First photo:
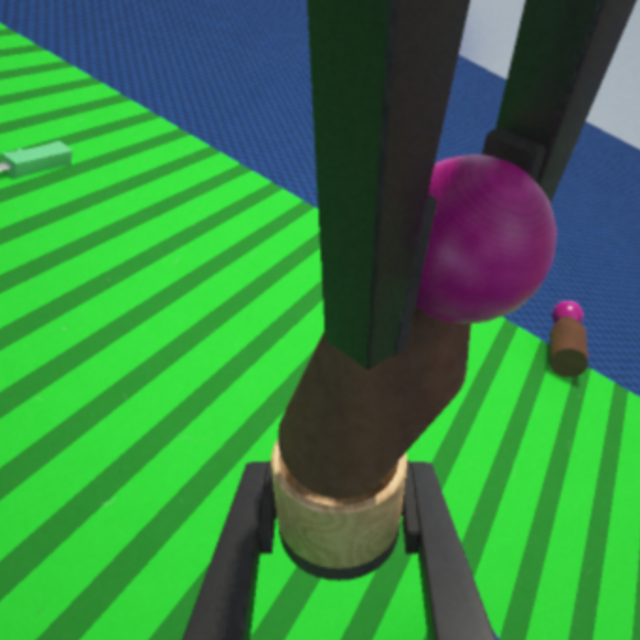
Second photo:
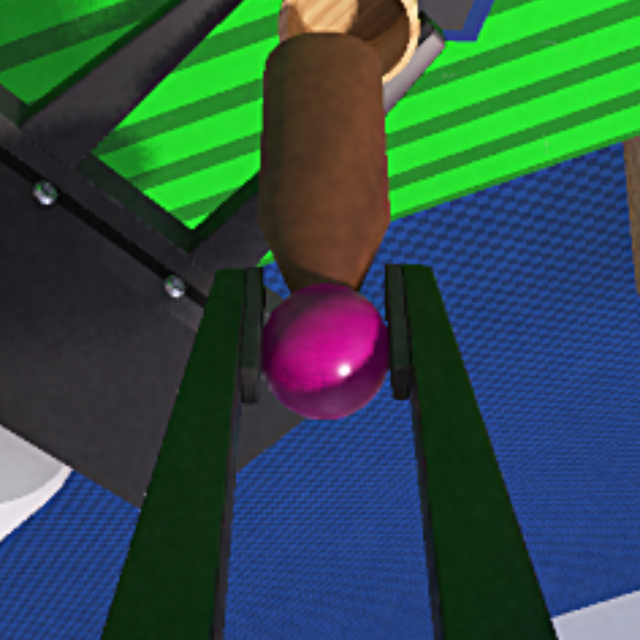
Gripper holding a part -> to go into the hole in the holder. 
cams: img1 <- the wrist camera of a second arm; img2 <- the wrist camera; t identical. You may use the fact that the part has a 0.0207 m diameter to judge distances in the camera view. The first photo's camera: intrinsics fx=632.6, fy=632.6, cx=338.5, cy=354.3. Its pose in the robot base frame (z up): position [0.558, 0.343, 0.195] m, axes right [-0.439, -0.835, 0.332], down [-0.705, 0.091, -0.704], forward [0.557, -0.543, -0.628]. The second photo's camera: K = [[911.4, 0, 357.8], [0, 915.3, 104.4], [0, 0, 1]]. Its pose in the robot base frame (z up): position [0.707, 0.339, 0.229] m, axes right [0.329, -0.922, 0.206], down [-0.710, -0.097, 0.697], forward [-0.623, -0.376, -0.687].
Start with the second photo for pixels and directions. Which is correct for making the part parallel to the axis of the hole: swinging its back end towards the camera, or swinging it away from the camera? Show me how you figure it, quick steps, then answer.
If it were straight, the part would be seen about 29° from end-on
It's seen about 50° from end-on
Its back end leans 50 - 29 = 21° away from the camera, so its leading end points towards the camera
Answer: towards

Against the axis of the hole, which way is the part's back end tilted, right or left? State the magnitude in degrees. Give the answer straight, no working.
right, 5°

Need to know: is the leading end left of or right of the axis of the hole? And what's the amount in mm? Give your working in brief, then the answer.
Leading end at (323, 68), hole at (348, 31)
Gap along the axis ≈ 9.1 mm
Pushed straight in, it lands at (325, 44)
Its miss has a component of 21.2 px left
Scale that way ≈ 5.45 px/mm
Offset = 21.2 / 5.45 = 3.9 mm
Answer: left, 3.9 mm

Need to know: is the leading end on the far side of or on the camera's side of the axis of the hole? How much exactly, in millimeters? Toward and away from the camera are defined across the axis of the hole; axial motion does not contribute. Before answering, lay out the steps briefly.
The second photo: leading end at (323, 68), hole at (348, 31)
The first photo: leading end at (334, 443), hole at (339, 455)
Let g be the gap along the axis, d the offset away from the second photo's camera, and s the offset to the right in the second photo
s ≈ -3.9 mm
In the second photo it looks 6.8 mm out along the axis: 0.44 g + 0.9 d + 0.02 s = 6.8
In the first photo it looks 2.0 mm out along the axis: 0.64 g - 0.58 d + 0.5 s = 2.0
Solving: g = 9.1 mm, d = 3.2 mm
Answer: far side, 3.2 mm
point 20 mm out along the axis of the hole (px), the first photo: (339, 379)
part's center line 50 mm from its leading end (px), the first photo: (462, 251)
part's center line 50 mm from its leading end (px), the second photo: (325, 339)
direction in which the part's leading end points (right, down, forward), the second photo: [-0.03, -0.80, 0.61]
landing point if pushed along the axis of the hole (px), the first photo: (334, 476)

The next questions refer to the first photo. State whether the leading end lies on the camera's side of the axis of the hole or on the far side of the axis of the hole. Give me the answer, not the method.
camera's side

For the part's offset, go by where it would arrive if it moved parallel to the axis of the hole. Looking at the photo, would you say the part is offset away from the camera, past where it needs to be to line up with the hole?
No

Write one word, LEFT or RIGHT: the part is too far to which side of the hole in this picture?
LEFT

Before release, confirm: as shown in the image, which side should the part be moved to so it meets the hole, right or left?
Right

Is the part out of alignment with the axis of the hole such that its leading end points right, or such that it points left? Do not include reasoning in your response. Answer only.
left

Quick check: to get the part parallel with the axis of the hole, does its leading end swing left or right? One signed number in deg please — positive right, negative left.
+17
